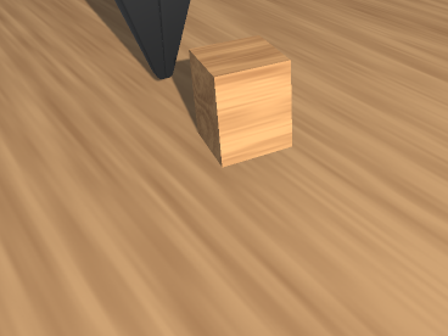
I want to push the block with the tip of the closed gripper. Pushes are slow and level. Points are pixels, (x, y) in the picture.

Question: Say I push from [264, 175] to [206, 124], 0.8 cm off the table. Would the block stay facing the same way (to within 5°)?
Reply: No.
